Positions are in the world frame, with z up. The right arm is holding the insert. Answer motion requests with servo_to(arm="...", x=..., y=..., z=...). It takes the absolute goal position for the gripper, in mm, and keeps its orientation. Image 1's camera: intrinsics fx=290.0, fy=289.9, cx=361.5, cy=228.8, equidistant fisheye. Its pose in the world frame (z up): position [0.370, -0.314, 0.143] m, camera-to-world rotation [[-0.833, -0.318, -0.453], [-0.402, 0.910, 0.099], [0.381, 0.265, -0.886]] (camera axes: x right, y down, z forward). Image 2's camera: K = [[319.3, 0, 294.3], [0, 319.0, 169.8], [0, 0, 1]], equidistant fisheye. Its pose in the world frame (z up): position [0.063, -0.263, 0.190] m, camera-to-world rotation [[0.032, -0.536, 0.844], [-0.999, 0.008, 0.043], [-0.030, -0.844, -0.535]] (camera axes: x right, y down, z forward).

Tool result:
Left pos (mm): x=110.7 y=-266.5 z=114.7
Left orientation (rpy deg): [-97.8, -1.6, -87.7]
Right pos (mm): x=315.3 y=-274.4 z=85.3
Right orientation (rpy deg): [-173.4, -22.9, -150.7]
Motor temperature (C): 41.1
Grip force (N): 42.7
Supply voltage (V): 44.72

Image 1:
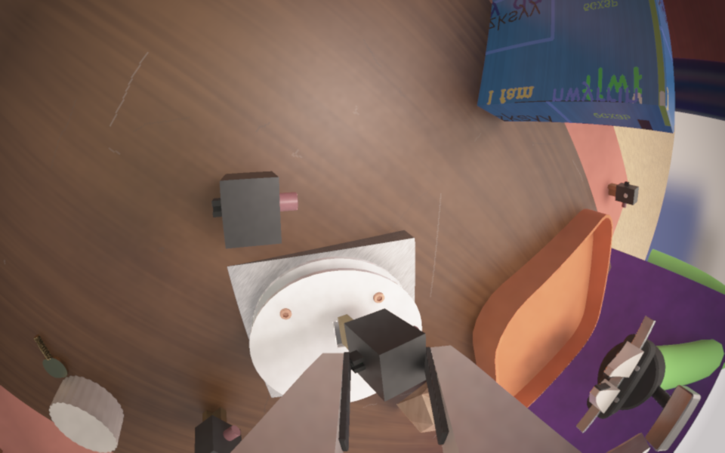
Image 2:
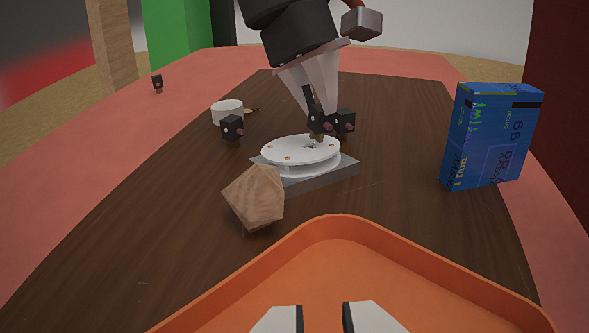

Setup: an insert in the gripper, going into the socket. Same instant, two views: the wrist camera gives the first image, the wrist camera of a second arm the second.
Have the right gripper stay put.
servo_to(arm="right", x=315.3, y=-274.4, z=85.3)
